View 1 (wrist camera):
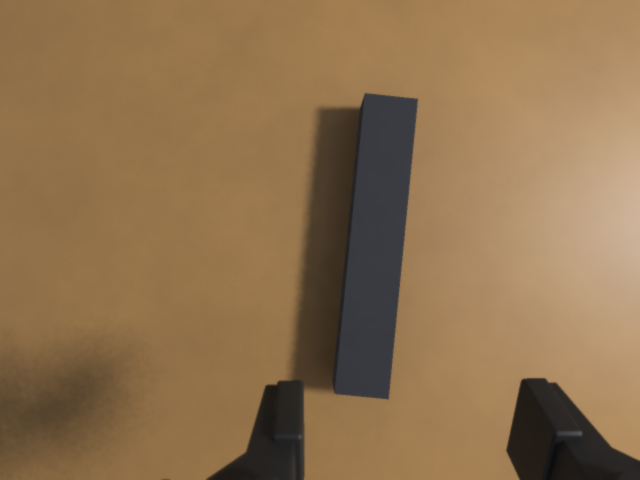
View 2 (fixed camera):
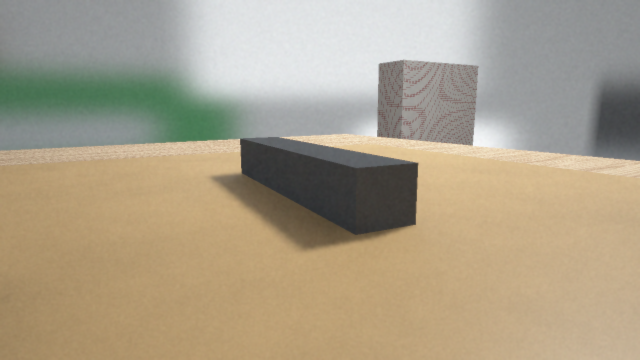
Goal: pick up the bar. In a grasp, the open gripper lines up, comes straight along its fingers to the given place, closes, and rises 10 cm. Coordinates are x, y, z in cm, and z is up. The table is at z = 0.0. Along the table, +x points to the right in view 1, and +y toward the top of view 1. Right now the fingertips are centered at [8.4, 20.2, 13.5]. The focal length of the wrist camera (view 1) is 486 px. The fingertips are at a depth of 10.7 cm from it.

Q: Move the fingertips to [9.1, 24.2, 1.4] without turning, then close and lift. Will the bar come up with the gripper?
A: Yes.

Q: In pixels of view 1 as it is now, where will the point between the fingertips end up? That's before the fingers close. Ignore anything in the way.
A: [373, 246]

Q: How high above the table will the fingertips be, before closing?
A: 1.4 cm

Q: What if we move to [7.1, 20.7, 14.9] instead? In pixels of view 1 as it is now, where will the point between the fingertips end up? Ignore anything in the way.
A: [356, 416]

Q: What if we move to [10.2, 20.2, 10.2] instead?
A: [450, 378]
